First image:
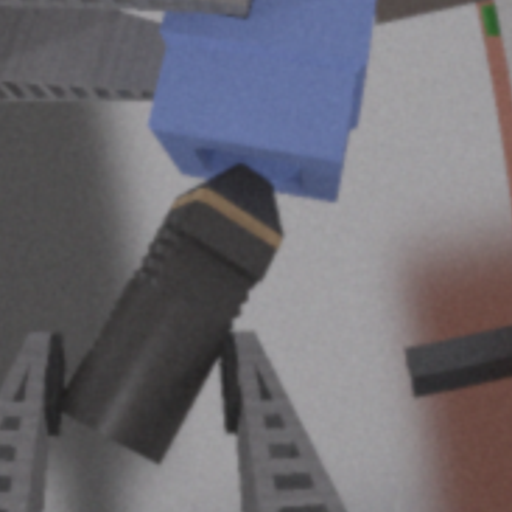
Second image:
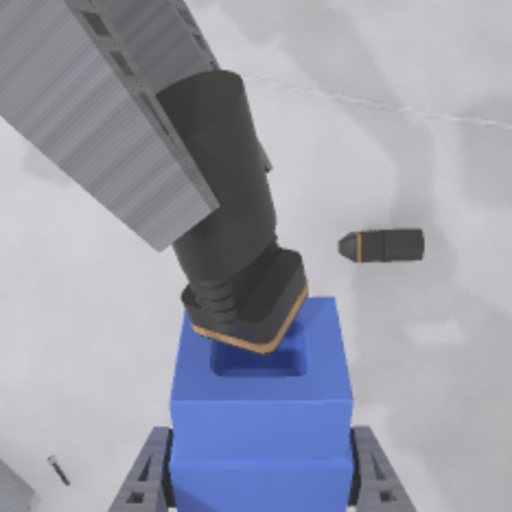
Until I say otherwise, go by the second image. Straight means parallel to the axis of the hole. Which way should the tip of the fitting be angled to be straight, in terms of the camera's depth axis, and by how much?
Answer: Toward the camera, 12.8°
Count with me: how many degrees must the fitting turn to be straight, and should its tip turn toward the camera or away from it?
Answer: 12.8 degrees, toward the camera.
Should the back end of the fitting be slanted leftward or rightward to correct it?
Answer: It should be slanted rightward.
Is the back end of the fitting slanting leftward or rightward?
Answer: It slants leftward.
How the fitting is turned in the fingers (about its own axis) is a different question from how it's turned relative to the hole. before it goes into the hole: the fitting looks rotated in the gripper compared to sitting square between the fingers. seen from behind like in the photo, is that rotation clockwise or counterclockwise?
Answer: clockwise
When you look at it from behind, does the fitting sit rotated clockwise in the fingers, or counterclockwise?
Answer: clockwise
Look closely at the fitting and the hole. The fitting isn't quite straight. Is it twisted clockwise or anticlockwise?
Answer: clockwise
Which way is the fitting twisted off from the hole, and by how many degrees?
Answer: Clockwise, 29.2°
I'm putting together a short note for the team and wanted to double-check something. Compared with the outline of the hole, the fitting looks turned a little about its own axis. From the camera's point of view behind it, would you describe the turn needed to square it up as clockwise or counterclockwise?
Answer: Counterclockwise
